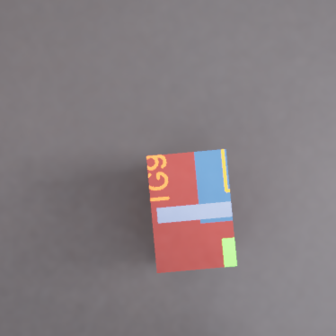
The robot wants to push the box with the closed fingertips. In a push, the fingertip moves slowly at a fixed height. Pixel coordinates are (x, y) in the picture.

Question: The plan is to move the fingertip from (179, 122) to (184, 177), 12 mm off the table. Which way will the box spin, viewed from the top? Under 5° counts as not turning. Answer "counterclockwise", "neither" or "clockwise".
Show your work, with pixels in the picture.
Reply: In the picture, it goes mostly down.
The center of mass is at (189, 211).
The push's line passes through the center of mass.
Pushing down, through the center of mass, slides it with almost no turn.
Answer: neither
